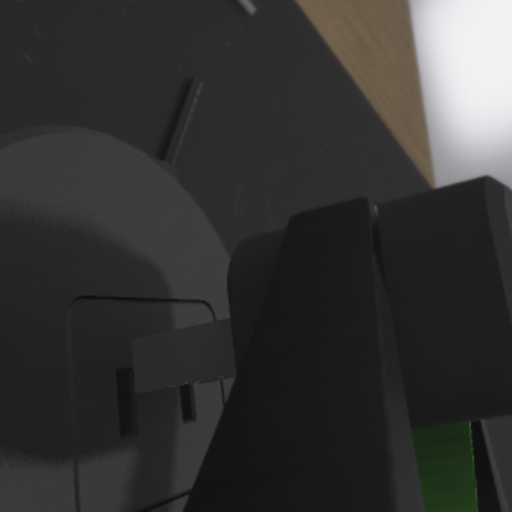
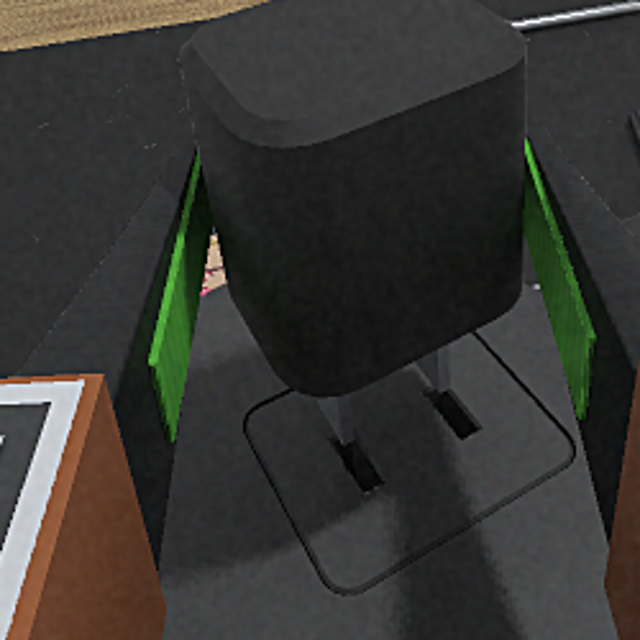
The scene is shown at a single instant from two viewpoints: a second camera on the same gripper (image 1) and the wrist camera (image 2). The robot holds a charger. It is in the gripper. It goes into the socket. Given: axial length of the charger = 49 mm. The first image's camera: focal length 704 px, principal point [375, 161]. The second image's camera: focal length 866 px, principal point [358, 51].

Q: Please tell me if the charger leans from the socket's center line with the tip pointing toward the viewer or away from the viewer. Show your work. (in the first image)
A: If it were straight, the charger would be seen about 55° from end-on
It's seen about 53° from end-on
Its rear end leans 55 - 53 = 2° toward the viewer, so its tip points away from the viewer
So: Away
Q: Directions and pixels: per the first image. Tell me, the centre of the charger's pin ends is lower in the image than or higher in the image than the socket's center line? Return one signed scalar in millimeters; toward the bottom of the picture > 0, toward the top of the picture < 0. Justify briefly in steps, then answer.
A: Tip at [168, 363], socket at [159, 396]
Gap along the axis ≈ 2.0 mm
Pushed straight in, it lands at [154, 365]
Its miss has a component of 31.5 px toward the top of the picture
Scale that way ≈ 7.98 px/mm
Offset = 31.5 / 7.98 = 3.9 mm
So: -3.9
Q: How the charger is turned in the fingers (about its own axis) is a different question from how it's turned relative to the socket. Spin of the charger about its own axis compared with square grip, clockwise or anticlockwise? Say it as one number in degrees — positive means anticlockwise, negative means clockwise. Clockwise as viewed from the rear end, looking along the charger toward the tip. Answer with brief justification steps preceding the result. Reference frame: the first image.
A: Across its tip, its midline runs from [165, 338] to [170, 388]
Square in the fingers, that would run from [173, 340] to [162, 386]
So it's rolled about 27° anticlockwise
So: 27
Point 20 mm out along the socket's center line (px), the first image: [298, 371]
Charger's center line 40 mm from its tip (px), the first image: [463, 303]
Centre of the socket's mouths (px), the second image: [405, 434]
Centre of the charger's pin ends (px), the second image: [384, 398]
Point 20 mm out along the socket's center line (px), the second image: [401, 305]
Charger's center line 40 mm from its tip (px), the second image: [355, 115]
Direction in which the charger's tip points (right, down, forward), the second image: [0.08, 0.86, 0.50]
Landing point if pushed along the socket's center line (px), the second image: [385, 410]
